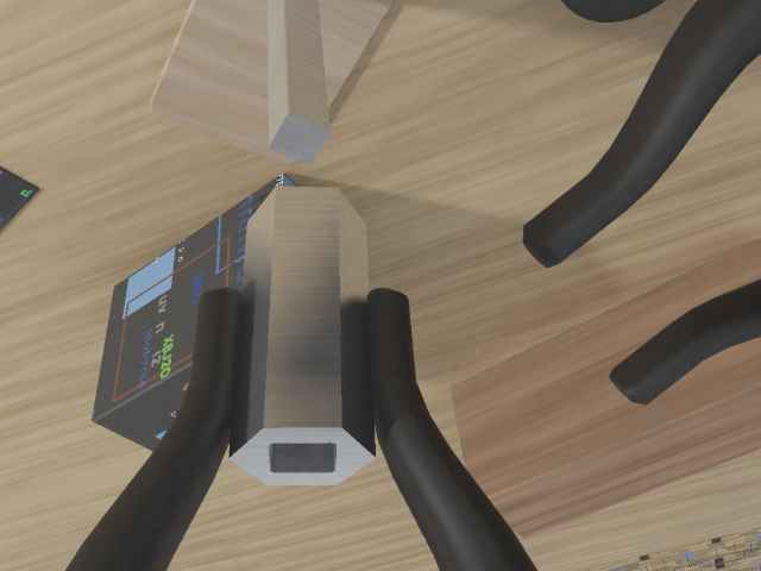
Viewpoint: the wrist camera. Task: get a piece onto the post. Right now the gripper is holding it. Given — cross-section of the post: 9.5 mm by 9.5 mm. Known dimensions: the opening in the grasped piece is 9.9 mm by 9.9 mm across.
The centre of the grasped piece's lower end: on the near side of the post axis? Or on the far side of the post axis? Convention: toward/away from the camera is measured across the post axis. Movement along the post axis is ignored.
far side
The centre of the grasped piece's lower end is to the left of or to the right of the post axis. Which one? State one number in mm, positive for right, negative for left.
+1
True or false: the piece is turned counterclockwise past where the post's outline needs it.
True
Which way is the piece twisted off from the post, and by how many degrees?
Counterclockwise, 26°
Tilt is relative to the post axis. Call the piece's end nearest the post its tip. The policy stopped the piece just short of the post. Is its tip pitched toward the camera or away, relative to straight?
Its tip is pitched toward the camera.
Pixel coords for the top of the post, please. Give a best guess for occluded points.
x=299, y=139
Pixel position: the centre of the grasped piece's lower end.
x=307, y=222
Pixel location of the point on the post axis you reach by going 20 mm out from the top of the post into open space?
x=303, y=206
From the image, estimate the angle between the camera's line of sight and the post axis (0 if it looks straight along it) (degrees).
37 degrees
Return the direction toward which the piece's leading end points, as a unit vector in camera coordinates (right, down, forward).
[-0.04, -0.79, 0.62]
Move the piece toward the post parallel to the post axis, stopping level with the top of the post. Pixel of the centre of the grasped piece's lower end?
x=303, y=153
